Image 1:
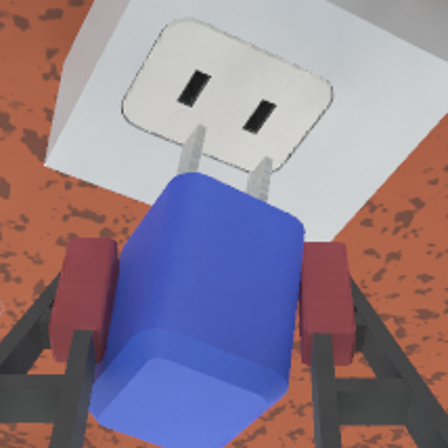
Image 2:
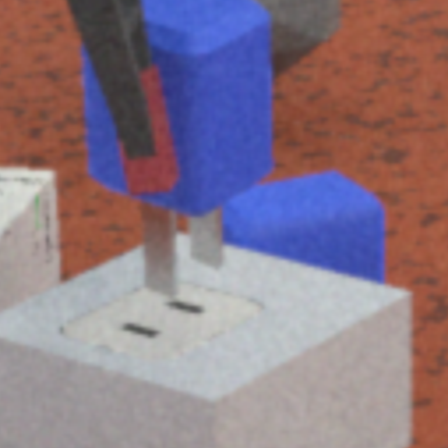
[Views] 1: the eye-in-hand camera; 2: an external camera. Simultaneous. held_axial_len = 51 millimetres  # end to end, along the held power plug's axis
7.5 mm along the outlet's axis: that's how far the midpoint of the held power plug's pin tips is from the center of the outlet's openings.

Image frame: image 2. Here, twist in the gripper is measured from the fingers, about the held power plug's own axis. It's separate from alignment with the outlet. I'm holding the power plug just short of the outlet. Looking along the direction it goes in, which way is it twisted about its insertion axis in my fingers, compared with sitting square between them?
Clockwise
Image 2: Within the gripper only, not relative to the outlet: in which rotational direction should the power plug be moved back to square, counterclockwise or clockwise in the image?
Counterclockwise
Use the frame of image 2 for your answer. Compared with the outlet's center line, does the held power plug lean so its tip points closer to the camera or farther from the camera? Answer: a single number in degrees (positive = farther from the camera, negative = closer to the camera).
7
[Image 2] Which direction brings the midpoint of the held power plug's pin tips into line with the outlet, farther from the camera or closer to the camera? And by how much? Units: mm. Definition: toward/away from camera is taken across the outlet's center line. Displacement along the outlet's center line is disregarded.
Farther, 0.5 mm
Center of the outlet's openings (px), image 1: [227, 103]
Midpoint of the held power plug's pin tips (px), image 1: [228, 151]
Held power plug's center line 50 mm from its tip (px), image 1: [181, 402]
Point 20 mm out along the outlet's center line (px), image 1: [225, 185]
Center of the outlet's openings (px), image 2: [162, 318]
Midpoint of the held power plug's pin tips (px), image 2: [184, 278]
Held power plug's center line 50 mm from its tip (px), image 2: [174, 10]
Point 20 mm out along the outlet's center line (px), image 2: [158, 210]
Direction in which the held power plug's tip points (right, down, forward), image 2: [0.02, 0.86, 0.51]
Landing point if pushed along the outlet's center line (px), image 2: [186, 318]
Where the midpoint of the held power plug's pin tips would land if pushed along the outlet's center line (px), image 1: [228, 121]
